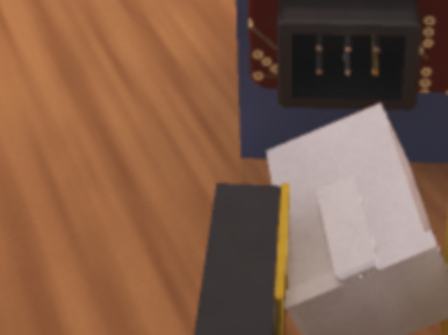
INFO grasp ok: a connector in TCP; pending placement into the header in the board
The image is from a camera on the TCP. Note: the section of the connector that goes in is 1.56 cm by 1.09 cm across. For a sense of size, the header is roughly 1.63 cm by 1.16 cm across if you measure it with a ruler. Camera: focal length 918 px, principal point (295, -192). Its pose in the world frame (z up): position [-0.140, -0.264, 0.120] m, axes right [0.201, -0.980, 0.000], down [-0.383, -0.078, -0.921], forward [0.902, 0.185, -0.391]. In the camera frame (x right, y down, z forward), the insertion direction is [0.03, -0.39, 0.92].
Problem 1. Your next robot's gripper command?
Swing the connector's back end 11 degrees left, pivoting on its leading end. Twist it 22 degrees clockwise, as seen from its back end. Shift the connector 2 mm right. Then slide it straight in.
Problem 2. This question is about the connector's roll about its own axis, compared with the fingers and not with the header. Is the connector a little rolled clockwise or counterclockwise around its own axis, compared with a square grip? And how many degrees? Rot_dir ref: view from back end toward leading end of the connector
Counterclockwise, 23 degrees
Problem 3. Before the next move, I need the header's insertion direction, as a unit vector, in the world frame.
[0.99, 0.17, 0.00]
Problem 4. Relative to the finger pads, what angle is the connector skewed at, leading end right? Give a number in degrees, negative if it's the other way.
-11
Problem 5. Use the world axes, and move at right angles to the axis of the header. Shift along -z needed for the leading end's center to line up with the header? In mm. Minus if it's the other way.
0
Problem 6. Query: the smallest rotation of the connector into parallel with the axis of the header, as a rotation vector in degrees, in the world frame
[0, 1, -11]
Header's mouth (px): (347, 67)
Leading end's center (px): (337, 154)
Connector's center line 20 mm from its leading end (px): (373, 291)
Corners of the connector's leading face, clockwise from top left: (266, 149), (380, 101), (406, 158), (297, 204)
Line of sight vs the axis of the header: 39 degrees
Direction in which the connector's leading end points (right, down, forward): [-0.15, -0.41, 0.90]
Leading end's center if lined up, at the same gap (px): (350, 152)
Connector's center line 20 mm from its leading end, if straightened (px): (339, 289)
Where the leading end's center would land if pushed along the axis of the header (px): (336, 69)
